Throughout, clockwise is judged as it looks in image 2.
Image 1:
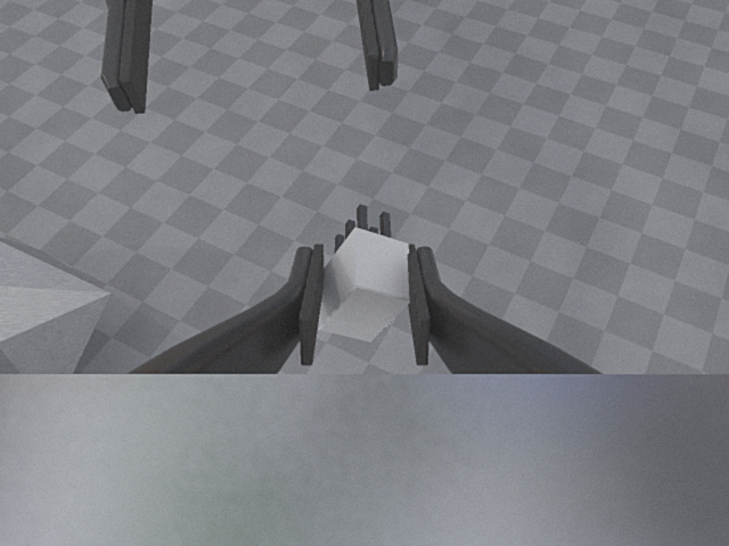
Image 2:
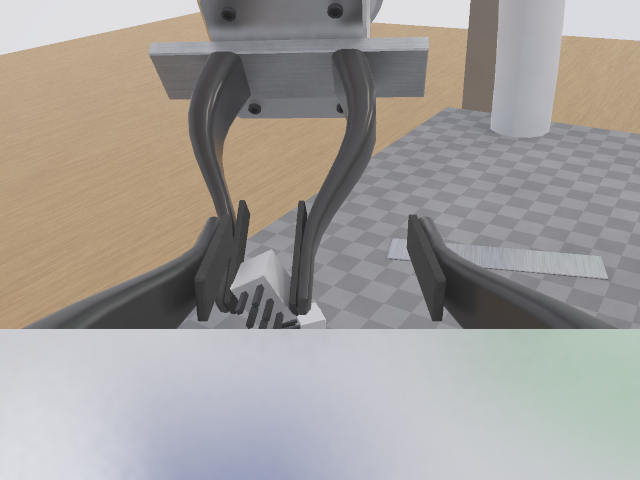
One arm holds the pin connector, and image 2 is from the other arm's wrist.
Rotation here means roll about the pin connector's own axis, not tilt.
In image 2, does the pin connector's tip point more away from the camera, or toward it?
Toward

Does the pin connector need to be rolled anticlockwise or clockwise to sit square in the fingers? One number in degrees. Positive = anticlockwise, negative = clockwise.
-27.0

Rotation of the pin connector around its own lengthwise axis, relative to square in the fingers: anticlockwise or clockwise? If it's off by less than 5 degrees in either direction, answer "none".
Anticlockwise
